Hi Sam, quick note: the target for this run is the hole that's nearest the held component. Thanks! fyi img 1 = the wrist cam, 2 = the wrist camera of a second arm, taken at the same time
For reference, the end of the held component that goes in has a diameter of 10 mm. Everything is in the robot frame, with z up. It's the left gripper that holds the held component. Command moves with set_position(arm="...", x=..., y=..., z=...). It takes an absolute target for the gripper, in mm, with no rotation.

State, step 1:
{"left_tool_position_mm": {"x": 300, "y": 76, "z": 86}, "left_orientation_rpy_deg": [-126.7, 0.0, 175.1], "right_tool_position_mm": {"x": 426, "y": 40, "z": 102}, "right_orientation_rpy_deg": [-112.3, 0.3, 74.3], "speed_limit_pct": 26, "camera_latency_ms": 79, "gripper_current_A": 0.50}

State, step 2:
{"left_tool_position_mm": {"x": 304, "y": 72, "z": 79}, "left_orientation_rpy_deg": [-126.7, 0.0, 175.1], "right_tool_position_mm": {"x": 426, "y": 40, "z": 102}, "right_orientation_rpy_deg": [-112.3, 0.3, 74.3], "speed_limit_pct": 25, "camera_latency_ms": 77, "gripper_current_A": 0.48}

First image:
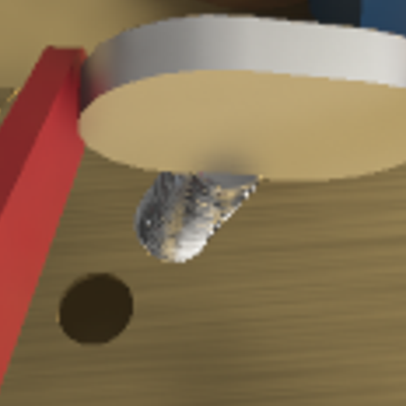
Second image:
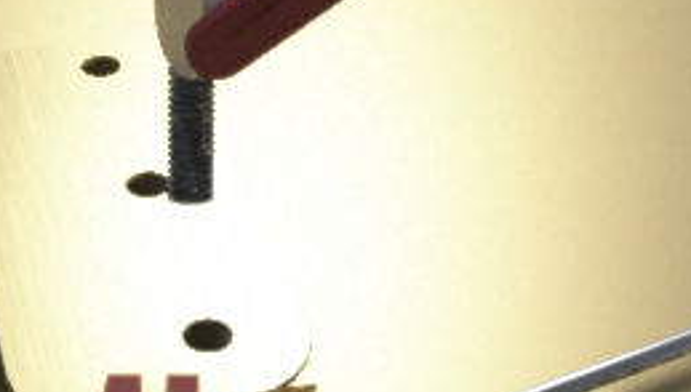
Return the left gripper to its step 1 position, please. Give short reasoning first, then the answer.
Now at {"x": 304, "y": 72, "z": 79}
Move by {"x": -4, "y": 4, "z": 7}
x: 304 - 4 = 300
y: 72 + 4 = 76
z: 79 + 7 = 86
Final answer: set_position(arm="left", x=300, y=76, z=86)

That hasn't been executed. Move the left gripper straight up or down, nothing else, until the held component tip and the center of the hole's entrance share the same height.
set_position(arm="left", x=304, y=72, z=54)

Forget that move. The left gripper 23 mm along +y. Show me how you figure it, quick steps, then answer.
Now at {"x": 304, "y": 72, "z": 79}
Move by {"x": 0, "y": 23, "z": 0}
x: 304 + 0 = 304
y: 72 + 23 = 95
z: 79 + 0 = 79
Final answer: set_position(arm="left", x=304, y=95, z=79)
